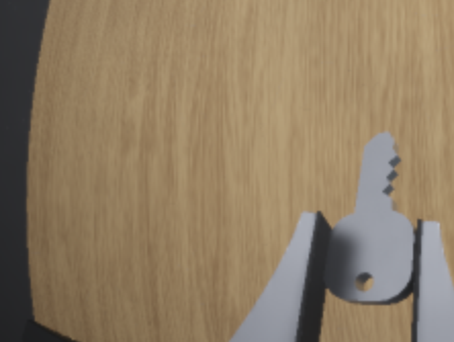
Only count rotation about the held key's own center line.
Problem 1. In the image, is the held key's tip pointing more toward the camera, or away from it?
Away

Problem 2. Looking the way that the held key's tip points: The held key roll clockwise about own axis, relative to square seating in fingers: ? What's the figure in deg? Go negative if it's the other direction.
-19
